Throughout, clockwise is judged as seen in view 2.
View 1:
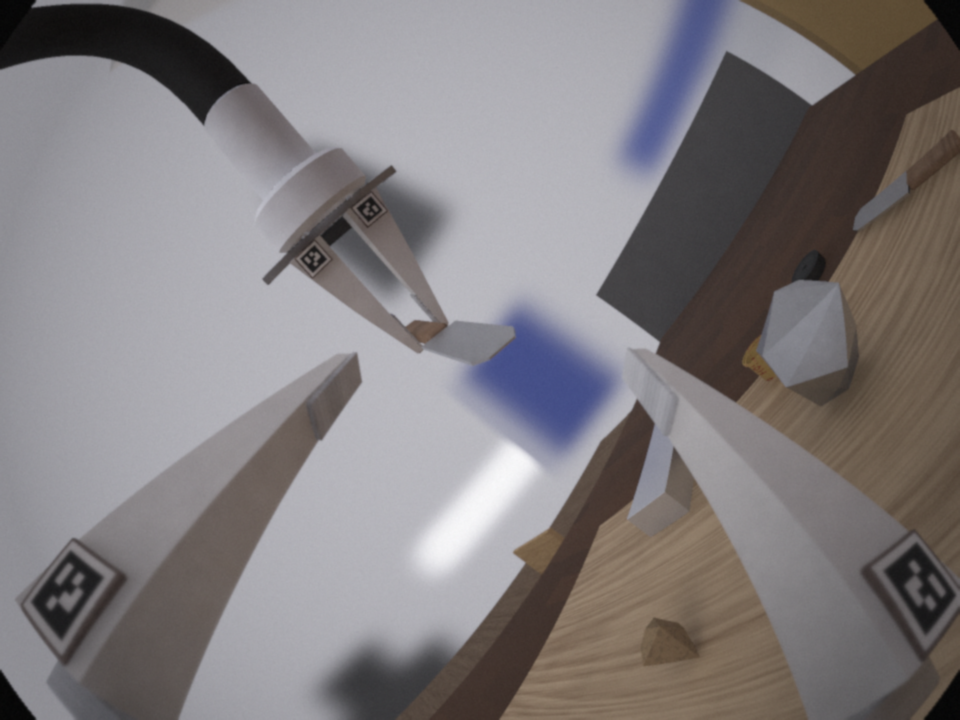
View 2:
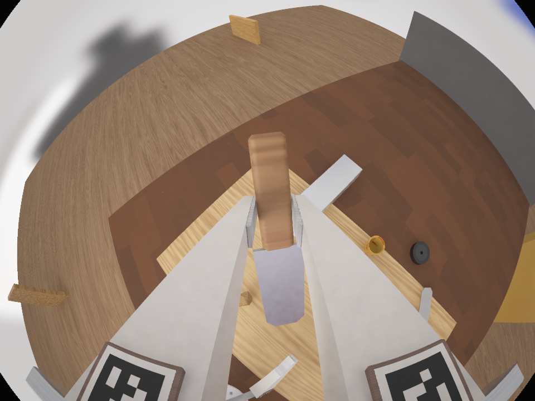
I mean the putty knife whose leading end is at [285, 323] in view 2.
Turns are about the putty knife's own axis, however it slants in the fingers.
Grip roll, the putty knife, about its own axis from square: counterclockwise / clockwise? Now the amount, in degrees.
Counterclockwise, 9°
